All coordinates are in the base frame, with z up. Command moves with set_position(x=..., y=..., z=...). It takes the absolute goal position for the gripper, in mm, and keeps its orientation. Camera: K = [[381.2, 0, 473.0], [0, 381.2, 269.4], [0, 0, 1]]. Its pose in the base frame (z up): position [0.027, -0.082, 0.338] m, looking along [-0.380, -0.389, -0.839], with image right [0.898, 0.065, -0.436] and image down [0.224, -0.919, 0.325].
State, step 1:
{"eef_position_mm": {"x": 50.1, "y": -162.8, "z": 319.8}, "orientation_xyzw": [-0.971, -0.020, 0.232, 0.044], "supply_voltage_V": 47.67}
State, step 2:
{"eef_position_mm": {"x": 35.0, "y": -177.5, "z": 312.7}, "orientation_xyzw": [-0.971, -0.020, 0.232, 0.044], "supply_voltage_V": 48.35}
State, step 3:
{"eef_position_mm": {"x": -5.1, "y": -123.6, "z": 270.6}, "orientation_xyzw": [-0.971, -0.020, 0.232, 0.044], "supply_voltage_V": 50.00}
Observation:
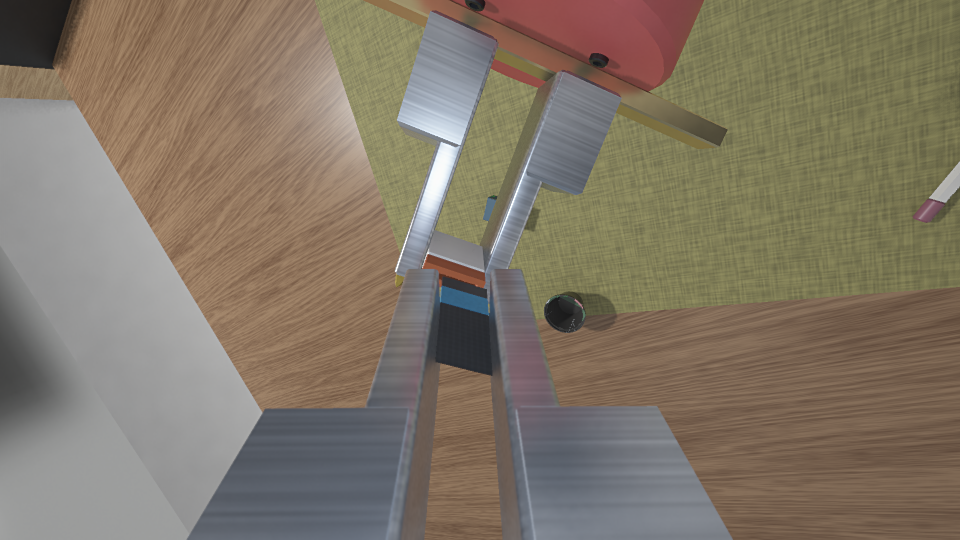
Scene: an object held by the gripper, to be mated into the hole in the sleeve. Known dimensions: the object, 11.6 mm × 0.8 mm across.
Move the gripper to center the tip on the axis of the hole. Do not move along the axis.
set_position(x=-7.9, y=-125.5, z=271.9)
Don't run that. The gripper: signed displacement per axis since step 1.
{"x": -55.2, "y": 39.2, "z": -49.2}
